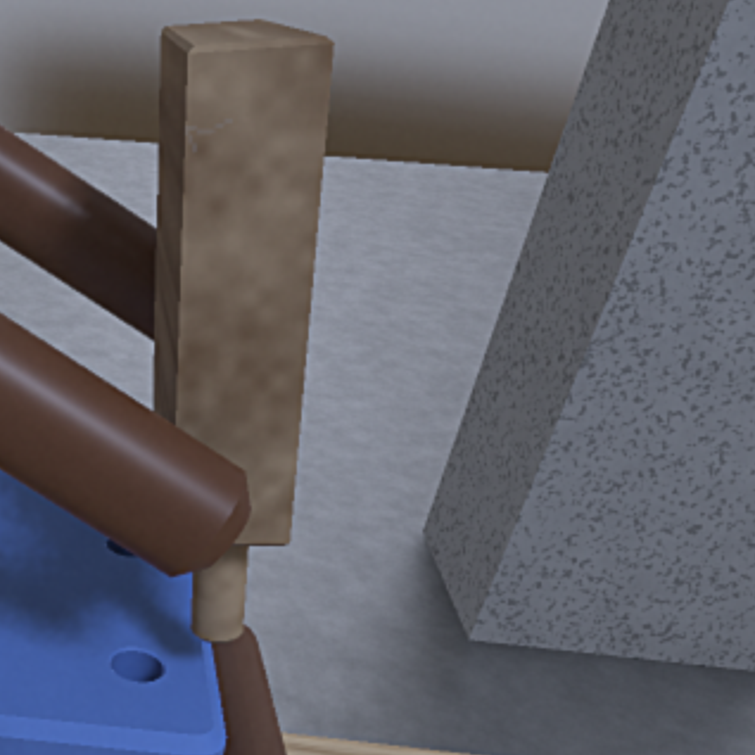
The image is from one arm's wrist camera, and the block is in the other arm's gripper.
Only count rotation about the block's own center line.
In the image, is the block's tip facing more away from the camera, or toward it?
Away
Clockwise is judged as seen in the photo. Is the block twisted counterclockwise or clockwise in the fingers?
Counterclockwise
